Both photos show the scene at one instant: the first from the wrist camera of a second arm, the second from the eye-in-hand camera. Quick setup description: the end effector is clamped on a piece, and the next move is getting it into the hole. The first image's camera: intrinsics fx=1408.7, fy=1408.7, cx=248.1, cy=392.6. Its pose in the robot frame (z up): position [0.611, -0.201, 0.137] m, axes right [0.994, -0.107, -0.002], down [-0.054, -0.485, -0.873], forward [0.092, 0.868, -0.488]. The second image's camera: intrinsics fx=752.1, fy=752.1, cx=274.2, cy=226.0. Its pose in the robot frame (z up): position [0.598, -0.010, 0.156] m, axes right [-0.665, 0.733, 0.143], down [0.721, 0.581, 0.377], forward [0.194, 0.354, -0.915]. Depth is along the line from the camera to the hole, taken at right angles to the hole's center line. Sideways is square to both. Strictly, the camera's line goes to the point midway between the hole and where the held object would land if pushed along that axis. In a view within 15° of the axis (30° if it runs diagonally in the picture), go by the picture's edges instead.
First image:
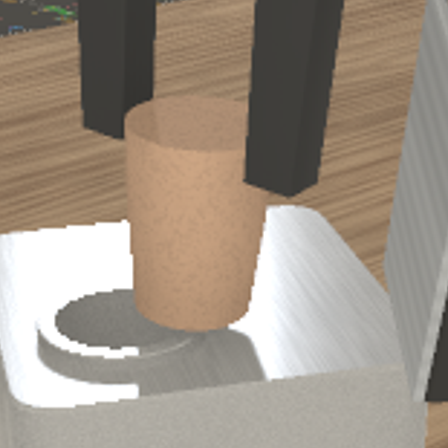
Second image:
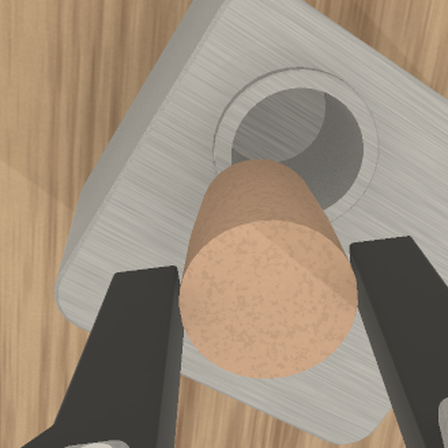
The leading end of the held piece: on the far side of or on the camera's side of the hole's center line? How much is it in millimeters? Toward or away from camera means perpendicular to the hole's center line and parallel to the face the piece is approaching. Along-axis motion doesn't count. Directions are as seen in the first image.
1.8 mm to the far side
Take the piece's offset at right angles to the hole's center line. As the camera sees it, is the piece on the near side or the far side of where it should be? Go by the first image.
the far side
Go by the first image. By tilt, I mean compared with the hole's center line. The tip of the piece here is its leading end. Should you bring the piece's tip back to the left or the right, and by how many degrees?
The right, 3°
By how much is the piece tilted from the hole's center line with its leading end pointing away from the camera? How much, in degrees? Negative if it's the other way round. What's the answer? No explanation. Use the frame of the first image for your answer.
3
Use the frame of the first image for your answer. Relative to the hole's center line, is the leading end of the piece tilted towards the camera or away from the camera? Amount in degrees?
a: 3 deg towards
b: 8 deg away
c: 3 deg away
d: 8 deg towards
c
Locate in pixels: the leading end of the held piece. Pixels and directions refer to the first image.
[192, 302]
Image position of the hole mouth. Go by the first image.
[121, 317]
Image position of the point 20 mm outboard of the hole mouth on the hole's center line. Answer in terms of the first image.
[116, 217]
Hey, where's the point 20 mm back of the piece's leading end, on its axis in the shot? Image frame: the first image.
[197, 204]
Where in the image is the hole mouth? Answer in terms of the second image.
[298, 154]
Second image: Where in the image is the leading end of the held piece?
[257, 212]
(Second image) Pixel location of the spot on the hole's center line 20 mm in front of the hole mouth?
[318, 189]
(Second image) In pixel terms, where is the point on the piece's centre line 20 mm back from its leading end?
[263, 257]
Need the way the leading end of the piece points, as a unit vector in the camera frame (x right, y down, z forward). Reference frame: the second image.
[-0.07, -0.39, 0.92]
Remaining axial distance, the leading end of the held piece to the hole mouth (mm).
1.8 mm
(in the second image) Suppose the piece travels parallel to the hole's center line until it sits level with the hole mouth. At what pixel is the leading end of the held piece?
[256, 209]
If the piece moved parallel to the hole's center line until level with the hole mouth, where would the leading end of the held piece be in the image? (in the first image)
[192, 311]
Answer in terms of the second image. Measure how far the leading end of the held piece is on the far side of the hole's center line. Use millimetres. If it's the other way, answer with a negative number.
6.8
